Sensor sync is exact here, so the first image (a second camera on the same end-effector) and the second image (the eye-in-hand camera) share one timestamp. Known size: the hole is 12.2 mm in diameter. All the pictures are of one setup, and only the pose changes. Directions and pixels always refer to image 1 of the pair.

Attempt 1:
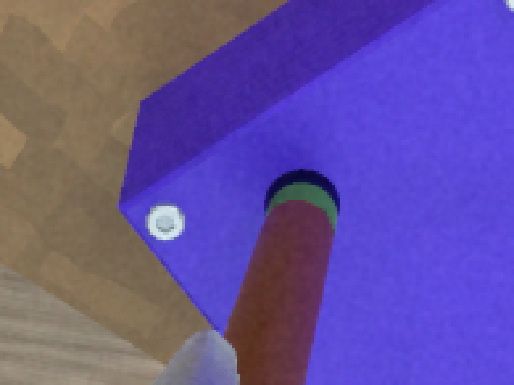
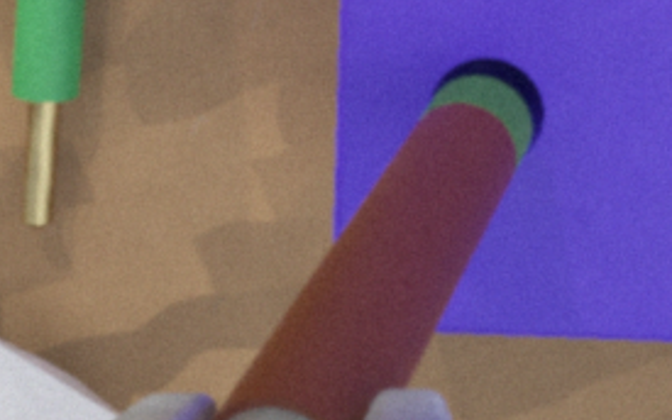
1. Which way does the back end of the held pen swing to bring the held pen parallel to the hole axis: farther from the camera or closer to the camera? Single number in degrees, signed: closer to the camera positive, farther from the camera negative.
-4
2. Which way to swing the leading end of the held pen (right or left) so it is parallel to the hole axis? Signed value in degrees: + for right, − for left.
-8
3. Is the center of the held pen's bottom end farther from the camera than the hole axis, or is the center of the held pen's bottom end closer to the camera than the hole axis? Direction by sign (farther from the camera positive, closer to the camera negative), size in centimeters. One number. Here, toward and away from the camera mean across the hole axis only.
0.0
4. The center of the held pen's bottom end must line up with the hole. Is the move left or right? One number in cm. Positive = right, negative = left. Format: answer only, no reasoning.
0.0
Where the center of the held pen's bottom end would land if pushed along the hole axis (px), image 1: (302, 204)
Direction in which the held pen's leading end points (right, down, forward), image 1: [0.09, -0.50, 0.86]

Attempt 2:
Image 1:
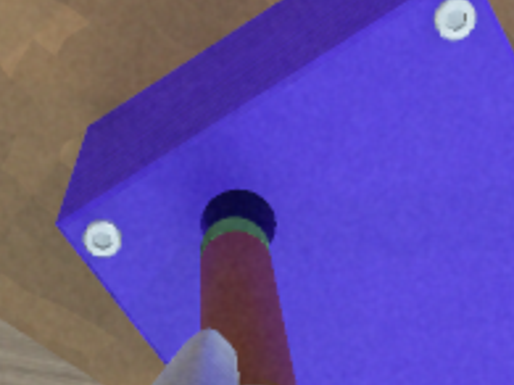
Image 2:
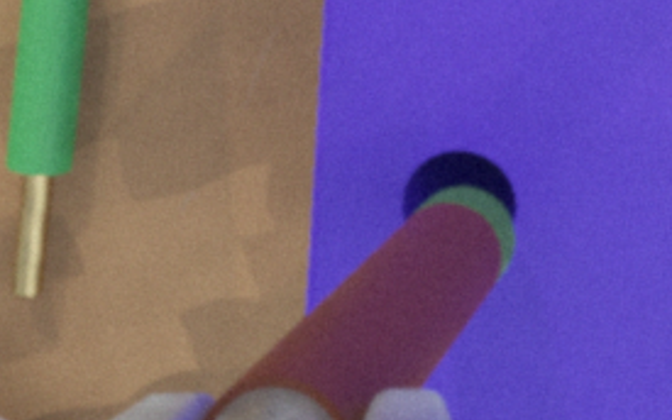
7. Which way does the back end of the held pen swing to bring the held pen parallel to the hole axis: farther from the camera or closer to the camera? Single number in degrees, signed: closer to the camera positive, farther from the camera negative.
-6
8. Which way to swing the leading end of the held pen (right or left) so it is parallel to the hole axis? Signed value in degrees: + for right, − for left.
1
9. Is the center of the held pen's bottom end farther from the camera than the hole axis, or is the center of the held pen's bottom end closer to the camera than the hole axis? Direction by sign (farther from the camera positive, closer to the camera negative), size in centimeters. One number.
0.2
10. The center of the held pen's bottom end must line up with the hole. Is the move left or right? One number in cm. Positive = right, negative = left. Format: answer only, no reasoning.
0.1
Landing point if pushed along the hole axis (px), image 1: (234, 237)
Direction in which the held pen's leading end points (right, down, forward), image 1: [-0.09, -0.41, 0.91]

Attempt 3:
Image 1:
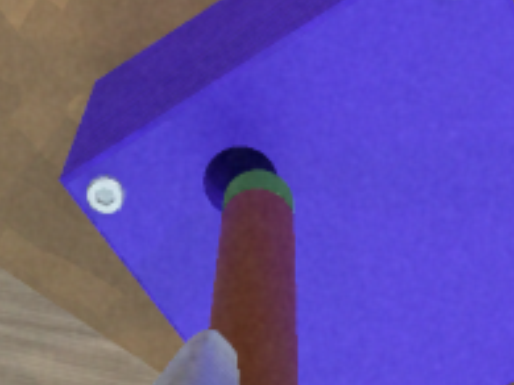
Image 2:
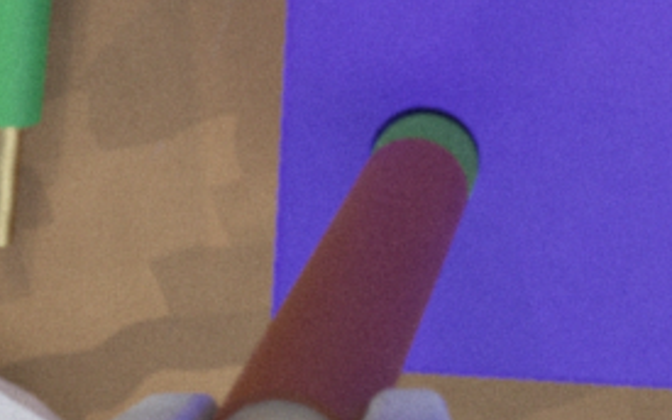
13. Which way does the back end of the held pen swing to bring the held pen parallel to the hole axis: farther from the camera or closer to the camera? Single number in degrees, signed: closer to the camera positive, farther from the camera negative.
-1
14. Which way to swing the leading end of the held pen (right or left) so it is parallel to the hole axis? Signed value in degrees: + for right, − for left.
-1
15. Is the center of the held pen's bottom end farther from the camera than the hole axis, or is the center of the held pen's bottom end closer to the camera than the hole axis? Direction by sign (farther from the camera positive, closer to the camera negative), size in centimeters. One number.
0.0
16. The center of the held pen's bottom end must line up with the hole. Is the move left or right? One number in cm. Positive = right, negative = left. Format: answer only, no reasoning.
-0.3
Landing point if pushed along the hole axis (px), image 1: (258, 180)
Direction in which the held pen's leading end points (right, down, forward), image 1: [-0.02, -0.53, 0.85]

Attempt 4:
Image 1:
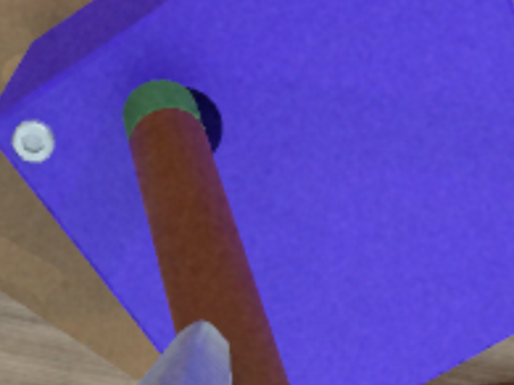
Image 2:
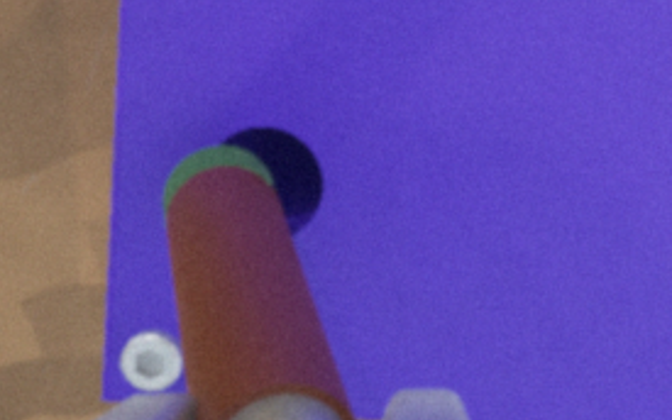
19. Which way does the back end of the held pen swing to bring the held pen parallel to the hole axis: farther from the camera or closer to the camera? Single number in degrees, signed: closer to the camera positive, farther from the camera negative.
12
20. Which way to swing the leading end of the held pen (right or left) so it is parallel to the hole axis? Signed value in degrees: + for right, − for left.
13
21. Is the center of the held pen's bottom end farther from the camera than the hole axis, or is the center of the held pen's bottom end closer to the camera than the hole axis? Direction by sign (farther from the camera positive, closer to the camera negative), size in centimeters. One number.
-0.2
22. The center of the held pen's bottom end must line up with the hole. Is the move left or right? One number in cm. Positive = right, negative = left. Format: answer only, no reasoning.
0.4
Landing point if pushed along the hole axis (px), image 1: (159, 107)
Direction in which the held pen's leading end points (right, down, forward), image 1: [-0.24, -0.70, 0.68]

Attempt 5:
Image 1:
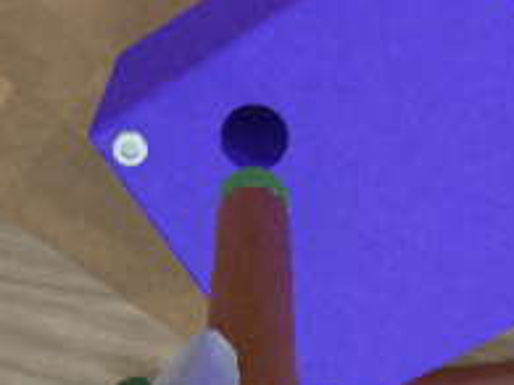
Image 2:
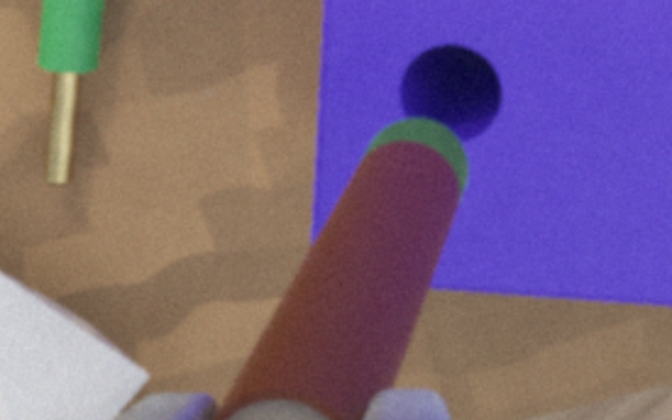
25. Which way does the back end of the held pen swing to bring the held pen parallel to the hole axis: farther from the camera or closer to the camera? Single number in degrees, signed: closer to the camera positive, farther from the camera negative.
0
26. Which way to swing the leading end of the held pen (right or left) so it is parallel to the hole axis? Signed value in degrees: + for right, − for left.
0
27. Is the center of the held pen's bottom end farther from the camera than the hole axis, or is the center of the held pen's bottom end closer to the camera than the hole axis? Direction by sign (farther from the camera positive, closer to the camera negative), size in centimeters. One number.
0.0
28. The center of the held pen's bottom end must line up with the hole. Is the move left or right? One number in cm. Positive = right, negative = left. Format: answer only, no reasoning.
0.0
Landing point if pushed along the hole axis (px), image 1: (254, 138)
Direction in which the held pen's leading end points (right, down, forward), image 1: [-0.03, -0.53, 0.84]

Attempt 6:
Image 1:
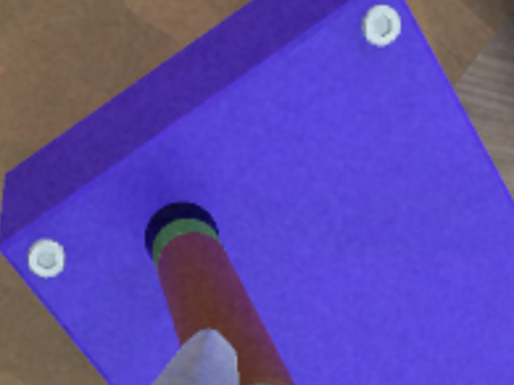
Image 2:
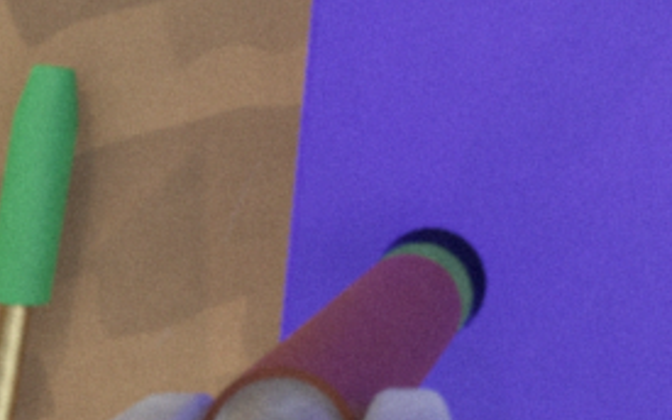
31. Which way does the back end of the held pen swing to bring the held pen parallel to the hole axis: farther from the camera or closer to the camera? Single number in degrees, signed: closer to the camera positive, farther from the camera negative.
0
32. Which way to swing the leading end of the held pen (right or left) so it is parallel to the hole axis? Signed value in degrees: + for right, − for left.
0
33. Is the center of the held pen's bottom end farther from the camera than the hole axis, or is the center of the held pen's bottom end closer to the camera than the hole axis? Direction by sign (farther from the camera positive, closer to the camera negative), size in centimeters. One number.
0.0
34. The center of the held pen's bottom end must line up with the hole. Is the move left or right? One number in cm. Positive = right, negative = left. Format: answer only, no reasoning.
0.0
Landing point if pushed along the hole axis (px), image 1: (181, 238)
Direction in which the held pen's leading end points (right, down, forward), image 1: [-0.21, -0.41, 0.89]
